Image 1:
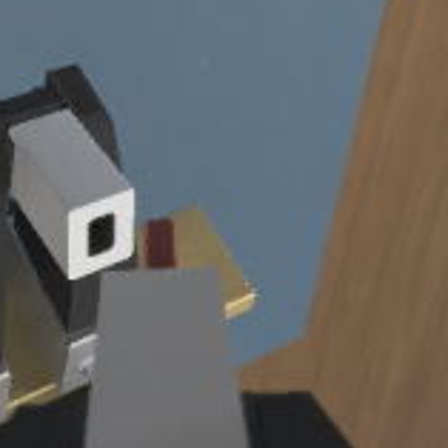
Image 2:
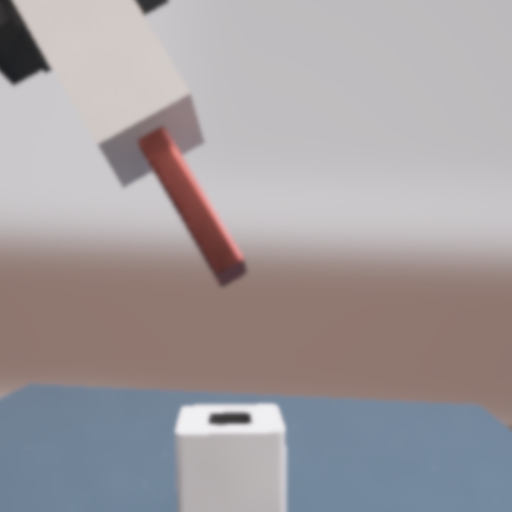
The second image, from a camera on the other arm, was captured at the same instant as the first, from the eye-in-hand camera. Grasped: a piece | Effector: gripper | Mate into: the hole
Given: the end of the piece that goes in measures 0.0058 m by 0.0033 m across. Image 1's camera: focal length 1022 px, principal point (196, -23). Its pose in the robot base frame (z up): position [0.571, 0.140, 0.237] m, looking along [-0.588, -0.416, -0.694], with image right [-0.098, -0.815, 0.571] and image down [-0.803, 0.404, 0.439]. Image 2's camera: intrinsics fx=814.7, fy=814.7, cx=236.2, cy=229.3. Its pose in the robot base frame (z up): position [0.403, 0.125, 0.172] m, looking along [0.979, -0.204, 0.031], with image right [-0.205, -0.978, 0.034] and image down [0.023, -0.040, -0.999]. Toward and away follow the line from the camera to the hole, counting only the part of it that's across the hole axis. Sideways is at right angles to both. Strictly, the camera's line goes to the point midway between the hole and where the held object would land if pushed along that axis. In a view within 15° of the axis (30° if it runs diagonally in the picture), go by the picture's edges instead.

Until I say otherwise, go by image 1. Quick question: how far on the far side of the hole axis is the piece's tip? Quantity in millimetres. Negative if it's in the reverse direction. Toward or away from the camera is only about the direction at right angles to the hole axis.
-8

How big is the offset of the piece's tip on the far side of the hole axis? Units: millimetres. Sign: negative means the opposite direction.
-8

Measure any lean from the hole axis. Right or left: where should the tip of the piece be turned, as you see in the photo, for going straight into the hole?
left

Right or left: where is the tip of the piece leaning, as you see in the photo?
right

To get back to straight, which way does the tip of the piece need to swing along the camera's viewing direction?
Toward the camera

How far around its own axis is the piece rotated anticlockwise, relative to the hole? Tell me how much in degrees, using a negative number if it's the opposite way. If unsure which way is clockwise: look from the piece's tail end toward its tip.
-1

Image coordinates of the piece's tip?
(159, 242)

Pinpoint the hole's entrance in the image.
(101, 235)

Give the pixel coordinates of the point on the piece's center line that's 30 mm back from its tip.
(165, 421)

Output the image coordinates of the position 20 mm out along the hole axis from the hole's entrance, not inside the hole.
(186, 352)

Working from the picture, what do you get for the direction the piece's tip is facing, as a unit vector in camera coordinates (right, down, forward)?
[-0.05, -0.23, 0.97]

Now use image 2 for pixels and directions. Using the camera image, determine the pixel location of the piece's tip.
(232, 274)

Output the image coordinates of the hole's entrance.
(230, 418)

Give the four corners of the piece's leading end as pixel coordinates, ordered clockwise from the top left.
(215, 275), (244, 258), (248, 273), (220, 289)

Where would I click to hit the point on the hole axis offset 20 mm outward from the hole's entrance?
(226, 192)

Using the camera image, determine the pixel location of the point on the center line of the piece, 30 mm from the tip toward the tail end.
(100, 51)

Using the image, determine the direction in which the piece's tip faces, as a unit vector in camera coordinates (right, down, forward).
[0.50, 0.81, -0.31]

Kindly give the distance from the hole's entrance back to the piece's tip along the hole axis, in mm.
12 mm

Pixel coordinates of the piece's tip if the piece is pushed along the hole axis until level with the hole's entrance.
(234, 398)

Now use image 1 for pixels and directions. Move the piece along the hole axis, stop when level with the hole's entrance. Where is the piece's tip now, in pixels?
(105, 174)

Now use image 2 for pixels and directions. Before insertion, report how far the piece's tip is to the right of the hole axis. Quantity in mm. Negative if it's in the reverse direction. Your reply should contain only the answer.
0
